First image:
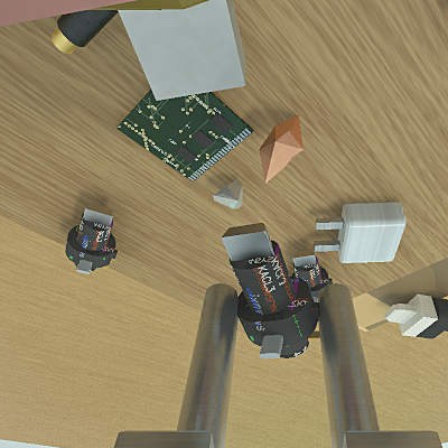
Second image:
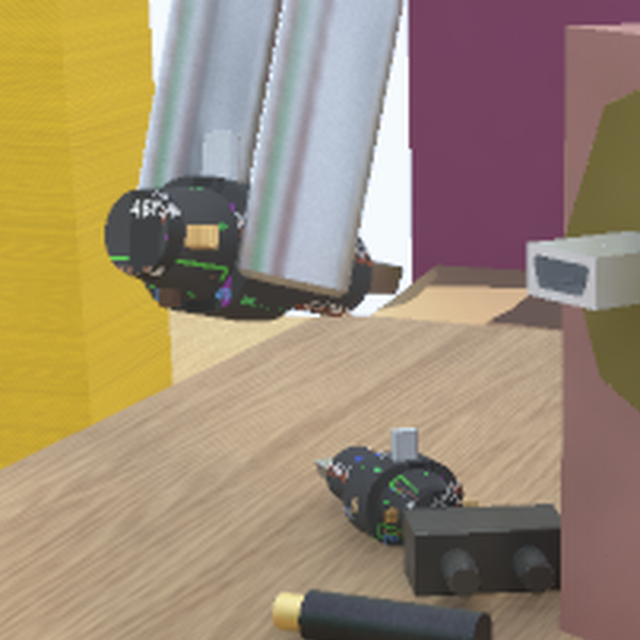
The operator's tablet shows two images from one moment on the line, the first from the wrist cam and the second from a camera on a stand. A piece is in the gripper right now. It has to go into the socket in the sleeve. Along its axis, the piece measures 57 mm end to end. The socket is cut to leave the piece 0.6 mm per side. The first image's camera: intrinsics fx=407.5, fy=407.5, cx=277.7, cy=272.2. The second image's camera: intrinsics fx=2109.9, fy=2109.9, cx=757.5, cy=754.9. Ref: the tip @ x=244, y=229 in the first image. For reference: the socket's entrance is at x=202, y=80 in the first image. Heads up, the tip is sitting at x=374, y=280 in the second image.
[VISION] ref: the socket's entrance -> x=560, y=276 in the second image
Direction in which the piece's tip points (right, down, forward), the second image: [0.54, -0.05, 0.84]
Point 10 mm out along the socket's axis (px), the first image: x=214, y=119
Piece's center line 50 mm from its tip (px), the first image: x=285, y=332

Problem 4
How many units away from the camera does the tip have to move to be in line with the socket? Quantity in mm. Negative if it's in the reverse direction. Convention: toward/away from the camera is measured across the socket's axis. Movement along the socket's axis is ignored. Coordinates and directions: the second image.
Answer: +0.4
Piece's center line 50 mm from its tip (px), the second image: x=168, y=238

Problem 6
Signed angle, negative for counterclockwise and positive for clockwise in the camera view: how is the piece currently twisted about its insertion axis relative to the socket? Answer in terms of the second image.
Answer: -8.2°

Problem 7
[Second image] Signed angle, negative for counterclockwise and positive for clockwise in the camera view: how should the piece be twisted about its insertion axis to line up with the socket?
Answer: 8.2°

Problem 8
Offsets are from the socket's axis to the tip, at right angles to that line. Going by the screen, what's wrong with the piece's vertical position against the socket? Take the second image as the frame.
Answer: It's high

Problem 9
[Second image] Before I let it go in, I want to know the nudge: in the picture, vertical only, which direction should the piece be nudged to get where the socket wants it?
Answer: Down
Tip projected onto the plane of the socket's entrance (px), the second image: x=559, y=257
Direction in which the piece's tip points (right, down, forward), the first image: [-0.28, -0.75, -0.61]
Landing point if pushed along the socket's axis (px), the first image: x=198, y=90
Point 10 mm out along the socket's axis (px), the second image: x=524, y=281

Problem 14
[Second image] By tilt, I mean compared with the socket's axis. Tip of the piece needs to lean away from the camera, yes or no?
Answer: No

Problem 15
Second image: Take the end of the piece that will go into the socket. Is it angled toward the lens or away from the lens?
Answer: Away from the lens

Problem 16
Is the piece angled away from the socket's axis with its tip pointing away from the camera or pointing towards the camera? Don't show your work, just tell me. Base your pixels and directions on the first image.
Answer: Away

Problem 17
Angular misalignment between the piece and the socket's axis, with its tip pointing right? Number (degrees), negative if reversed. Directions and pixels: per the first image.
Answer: -3.4

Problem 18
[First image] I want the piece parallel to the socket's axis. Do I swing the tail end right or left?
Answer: Left
